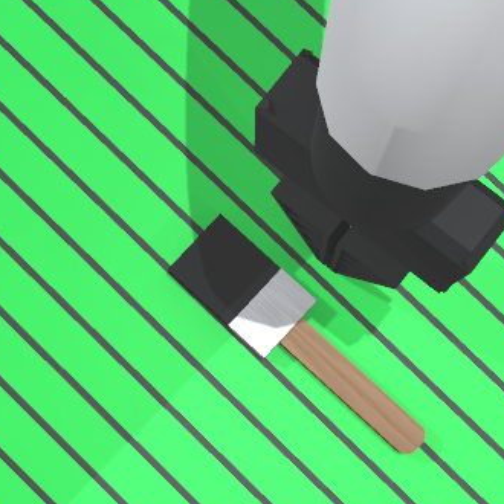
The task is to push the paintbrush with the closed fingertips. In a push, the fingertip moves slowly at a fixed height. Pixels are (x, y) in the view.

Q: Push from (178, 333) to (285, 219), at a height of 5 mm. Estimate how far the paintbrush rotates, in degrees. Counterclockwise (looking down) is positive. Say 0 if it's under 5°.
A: -43
